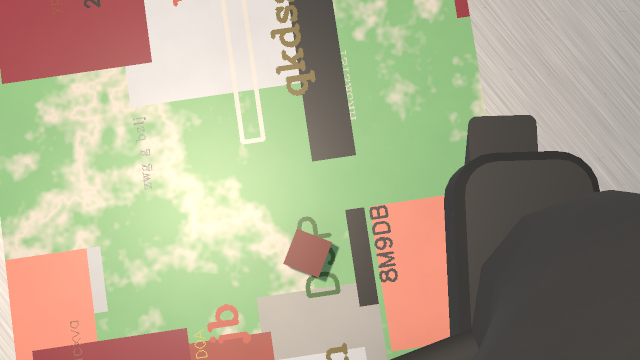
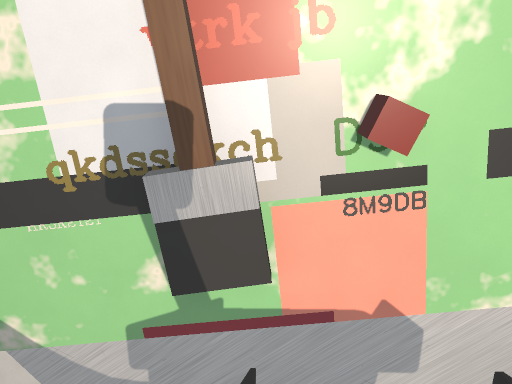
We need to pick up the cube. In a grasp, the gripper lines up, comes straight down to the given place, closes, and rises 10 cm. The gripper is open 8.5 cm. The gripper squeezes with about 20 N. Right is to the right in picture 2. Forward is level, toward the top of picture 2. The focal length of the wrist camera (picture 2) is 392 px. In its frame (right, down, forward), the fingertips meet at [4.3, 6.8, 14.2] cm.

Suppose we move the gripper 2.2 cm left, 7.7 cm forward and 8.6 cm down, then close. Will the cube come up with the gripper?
No.

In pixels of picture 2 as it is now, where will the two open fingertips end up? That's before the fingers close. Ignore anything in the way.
[216, 132] and [381, 132]

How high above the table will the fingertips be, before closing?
0.5 cm

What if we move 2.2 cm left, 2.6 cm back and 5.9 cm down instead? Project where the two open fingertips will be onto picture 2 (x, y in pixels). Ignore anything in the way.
[215, 335] and [377, 337]
